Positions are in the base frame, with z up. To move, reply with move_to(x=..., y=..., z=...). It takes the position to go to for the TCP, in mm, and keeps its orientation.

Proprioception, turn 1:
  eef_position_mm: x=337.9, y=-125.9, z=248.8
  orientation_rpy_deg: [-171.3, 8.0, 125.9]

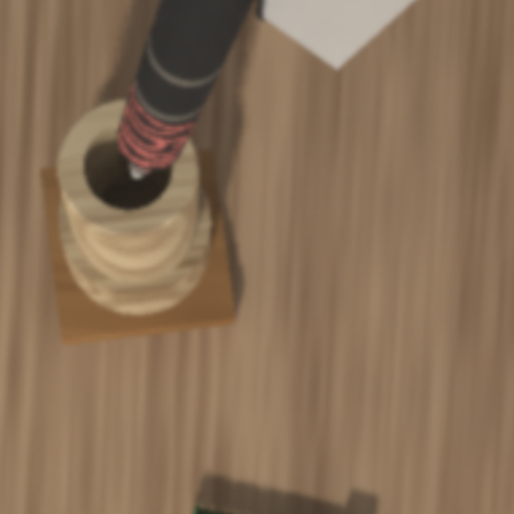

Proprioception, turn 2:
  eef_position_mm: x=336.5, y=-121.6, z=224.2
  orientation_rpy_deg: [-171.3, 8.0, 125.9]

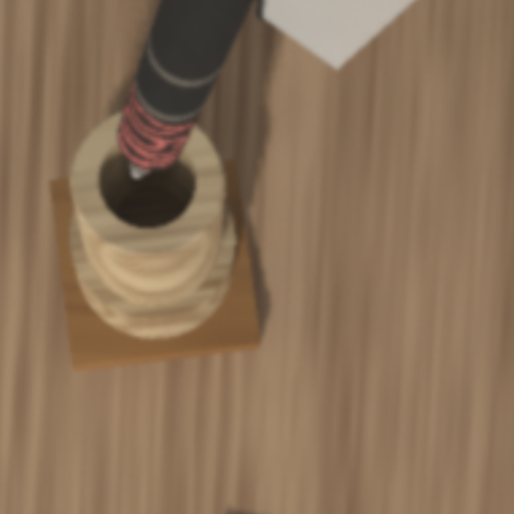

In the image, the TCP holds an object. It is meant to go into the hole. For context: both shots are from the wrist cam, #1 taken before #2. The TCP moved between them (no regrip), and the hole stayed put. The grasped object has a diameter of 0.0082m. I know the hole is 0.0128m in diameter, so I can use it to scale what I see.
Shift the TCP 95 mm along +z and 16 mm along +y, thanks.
move_to(x=336.5, y=-105.6, z=319.2)
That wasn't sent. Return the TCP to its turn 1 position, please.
move_to(x=337.9, y=-125.9, z=248.8)
